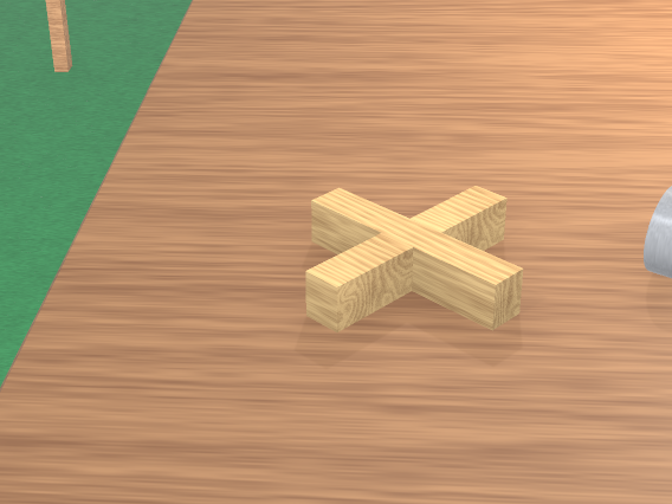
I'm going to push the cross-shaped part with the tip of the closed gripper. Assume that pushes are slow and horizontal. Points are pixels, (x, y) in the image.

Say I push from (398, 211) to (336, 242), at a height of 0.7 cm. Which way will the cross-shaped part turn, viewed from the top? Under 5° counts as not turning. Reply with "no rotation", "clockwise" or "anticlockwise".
anticlockwise
